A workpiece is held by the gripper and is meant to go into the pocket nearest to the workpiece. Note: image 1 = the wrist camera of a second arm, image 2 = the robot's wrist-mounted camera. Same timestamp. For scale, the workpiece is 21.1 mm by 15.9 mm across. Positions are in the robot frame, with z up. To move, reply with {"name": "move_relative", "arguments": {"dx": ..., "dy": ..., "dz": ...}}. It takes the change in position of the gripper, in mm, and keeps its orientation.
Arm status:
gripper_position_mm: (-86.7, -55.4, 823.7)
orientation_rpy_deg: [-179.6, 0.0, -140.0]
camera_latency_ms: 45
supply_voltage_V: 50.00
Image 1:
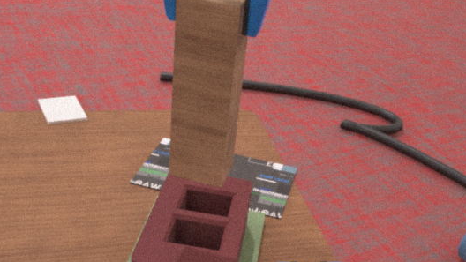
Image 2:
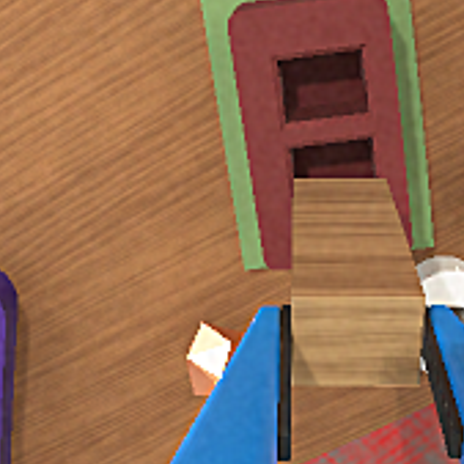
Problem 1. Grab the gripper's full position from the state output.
(-86.7, -55.4, 823.7)
